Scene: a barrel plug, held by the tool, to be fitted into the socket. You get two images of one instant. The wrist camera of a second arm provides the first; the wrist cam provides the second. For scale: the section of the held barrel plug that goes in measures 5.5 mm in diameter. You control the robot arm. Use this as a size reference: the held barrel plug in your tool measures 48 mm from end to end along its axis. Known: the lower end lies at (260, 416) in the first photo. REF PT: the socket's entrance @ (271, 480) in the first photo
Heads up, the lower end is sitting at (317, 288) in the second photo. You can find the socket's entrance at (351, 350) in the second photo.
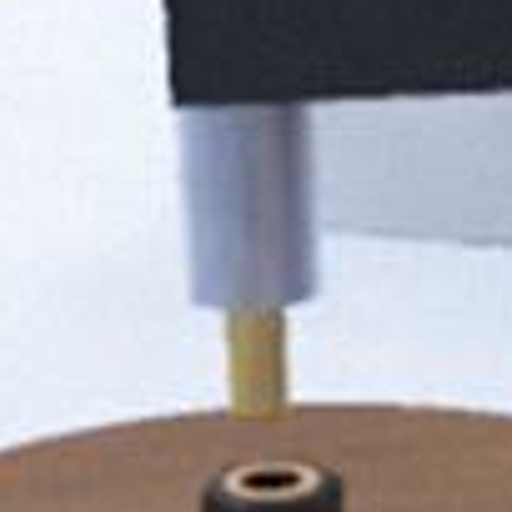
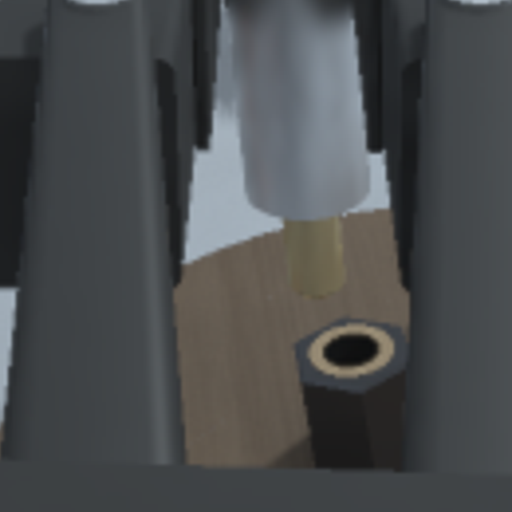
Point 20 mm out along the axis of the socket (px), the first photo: (260, 264)
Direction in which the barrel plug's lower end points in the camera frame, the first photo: [0.02, 0.97, 0.25]
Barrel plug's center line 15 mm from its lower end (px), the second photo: (304, 150)
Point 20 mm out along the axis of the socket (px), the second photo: (320, 169)
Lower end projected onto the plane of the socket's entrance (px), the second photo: (327, 348)
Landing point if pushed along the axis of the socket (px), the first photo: (264, 490)
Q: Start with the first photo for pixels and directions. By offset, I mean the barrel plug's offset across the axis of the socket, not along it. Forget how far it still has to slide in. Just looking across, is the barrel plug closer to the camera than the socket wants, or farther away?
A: closer
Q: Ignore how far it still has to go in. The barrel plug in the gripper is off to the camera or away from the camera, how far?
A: To the camera, 2 mm.
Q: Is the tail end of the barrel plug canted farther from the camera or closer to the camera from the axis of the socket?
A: Farther
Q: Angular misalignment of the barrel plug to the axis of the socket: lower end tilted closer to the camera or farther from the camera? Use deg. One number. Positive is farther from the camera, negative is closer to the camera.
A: -4
